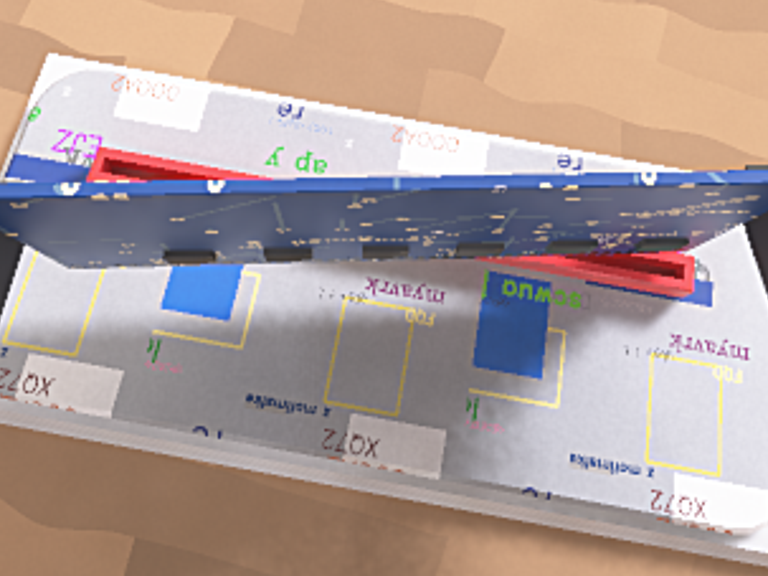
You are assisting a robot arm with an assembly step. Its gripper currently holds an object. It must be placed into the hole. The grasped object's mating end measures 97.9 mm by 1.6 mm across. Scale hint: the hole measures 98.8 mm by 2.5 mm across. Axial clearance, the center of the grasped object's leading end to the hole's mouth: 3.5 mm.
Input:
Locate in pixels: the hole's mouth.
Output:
[392, 218]
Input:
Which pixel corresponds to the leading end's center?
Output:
[388, 255]
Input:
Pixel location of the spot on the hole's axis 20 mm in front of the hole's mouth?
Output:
[395, 192]
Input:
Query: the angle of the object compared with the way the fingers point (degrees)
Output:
57
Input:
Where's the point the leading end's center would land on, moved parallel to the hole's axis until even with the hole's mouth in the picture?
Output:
[388, 258]
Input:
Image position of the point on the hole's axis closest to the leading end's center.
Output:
[393, 214]
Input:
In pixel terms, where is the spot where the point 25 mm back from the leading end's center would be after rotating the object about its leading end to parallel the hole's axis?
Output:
[392, 227]
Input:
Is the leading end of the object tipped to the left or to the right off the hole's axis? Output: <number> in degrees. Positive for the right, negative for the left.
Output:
-1
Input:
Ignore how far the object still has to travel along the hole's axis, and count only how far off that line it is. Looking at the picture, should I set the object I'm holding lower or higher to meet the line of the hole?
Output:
higher
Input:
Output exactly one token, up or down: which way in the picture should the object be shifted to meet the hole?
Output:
up
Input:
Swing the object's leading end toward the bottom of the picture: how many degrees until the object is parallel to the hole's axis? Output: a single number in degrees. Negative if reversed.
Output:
0
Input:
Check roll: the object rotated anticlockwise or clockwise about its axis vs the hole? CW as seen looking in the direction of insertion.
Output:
Anticlockwise
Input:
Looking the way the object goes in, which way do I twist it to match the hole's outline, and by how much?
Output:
Clockwise, 11°
